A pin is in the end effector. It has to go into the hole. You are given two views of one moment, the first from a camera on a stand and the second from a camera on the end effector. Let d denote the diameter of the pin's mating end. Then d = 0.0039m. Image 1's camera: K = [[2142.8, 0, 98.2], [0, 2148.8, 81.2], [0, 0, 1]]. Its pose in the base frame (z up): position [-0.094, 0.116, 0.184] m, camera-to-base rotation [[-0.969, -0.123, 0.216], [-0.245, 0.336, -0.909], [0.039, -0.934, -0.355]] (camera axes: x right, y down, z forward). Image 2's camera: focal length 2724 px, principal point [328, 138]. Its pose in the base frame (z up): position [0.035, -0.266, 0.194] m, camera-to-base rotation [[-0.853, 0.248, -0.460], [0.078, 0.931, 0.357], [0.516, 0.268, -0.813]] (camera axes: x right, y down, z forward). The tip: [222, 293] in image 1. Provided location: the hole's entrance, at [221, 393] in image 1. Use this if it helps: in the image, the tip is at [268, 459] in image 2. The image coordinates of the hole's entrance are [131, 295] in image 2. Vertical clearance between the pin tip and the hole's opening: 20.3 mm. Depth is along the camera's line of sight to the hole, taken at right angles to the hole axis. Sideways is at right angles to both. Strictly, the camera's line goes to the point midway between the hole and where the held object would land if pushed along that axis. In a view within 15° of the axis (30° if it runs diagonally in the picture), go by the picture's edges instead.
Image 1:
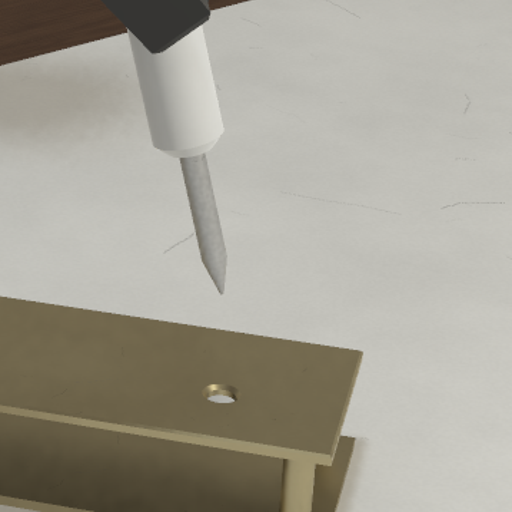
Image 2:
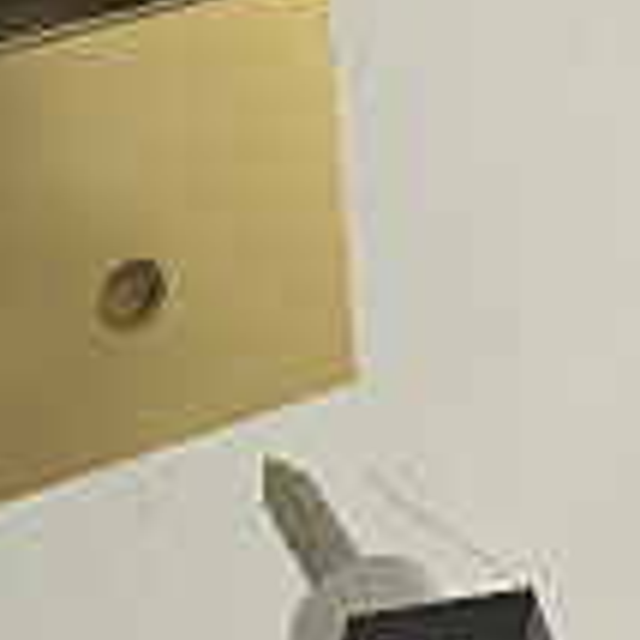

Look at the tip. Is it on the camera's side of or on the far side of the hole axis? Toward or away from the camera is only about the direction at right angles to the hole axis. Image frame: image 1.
Camera's side
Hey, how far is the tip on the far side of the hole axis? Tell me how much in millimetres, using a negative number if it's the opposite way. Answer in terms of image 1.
-5.7
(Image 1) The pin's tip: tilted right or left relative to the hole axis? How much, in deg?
Right, 14.9°
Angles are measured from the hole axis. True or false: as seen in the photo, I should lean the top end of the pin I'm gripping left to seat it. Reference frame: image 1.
False
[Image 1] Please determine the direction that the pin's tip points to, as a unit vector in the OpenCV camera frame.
[0.21, 0.94, 0.28]
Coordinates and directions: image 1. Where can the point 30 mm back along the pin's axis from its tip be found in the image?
[182, 109]
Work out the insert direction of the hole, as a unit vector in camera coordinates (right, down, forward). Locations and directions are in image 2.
[-0.52, -0.27, 0.81]
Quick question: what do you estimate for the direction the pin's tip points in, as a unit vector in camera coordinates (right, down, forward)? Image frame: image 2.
[-0.27, -0.32, 0.91]
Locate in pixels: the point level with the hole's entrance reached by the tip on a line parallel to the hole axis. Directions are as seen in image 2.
[138, 364]
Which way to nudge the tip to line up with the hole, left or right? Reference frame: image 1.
Right
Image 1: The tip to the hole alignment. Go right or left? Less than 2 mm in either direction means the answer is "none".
none
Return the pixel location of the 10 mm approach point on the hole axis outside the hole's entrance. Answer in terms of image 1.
[225, 337]
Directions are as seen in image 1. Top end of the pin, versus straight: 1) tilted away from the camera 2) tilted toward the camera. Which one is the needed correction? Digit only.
2
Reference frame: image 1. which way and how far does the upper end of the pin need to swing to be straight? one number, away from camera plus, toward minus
-3.0°
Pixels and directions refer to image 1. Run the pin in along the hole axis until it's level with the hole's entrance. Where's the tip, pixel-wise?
[214, 410]
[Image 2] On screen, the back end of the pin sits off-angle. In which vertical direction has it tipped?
Down
